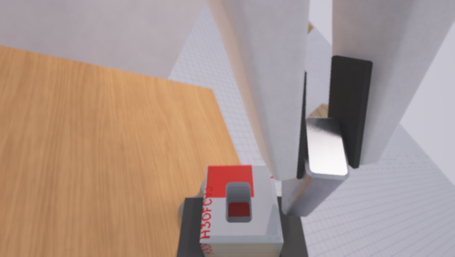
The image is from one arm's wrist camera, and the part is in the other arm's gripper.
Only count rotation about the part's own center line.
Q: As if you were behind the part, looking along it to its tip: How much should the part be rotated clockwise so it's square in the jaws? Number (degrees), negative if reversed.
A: -17.0

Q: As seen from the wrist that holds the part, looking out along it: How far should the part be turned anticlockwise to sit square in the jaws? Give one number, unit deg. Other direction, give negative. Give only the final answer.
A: +17.0
